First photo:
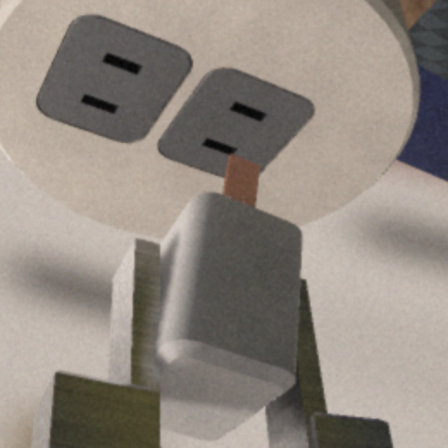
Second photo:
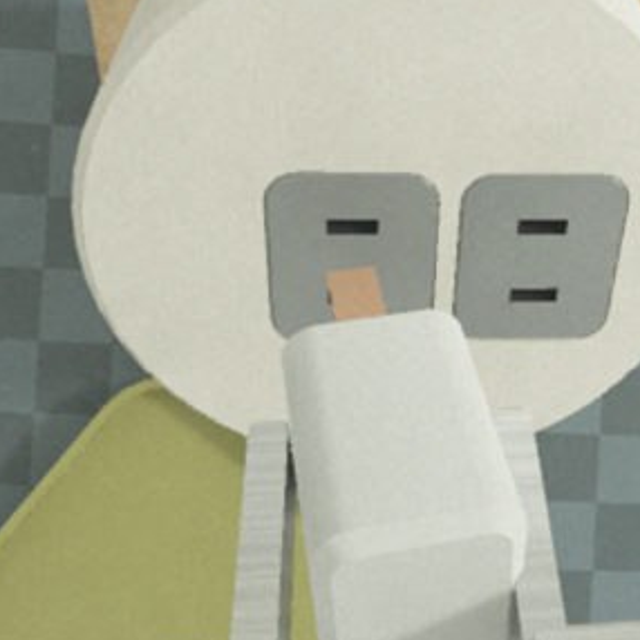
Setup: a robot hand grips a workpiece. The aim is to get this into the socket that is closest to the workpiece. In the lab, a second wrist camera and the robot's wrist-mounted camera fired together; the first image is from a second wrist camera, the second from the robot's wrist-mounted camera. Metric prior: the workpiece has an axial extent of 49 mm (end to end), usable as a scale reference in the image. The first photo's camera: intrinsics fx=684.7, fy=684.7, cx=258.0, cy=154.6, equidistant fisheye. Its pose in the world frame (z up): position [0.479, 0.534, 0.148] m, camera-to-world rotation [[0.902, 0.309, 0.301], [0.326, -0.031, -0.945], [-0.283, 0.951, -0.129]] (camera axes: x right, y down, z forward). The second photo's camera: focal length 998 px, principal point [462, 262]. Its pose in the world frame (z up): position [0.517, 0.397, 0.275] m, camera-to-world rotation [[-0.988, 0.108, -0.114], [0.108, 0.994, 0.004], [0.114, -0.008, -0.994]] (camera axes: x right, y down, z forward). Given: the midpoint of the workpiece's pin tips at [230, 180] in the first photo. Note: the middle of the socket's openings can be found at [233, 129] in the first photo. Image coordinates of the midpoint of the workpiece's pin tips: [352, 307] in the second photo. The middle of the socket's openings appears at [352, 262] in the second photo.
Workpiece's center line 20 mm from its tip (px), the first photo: [218, 258]
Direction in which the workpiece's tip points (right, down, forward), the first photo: [0.08, -0.69, 0.72]
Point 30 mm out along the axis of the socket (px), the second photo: [353, 403]
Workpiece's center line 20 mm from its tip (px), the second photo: [376, 413]
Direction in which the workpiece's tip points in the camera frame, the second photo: [-0.23, -0.62, 0.75]
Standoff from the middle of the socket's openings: 12 mm
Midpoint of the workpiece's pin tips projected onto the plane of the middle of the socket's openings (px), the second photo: [352, 255]
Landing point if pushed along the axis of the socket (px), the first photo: [230, 133]
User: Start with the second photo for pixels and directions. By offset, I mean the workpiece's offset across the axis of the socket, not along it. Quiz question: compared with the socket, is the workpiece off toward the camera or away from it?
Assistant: Toward it
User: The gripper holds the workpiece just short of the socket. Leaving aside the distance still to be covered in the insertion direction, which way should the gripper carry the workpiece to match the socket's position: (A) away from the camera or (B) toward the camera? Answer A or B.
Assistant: A
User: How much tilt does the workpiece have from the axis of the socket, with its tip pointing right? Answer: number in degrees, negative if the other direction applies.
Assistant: -8.0
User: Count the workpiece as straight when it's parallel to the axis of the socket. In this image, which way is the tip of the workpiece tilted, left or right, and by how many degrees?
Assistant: Left, 8.0 degrees
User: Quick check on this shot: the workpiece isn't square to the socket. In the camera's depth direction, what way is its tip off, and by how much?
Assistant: Toward the camera, 2.9°
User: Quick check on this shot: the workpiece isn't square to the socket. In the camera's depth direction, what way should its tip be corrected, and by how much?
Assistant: Away from the camera, 2.9°
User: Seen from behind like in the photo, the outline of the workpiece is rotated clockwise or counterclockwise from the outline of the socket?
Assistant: counterclockwise
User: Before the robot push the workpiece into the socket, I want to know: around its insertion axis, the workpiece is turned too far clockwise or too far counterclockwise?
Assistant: Too far counterclockwise
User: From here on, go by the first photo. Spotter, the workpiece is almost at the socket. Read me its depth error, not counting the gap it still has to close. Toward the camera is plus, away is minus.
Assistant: -1 mm
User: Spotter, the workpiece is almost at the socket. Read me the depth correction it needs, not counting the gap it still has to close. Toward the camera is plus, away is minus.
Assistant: +1 mm
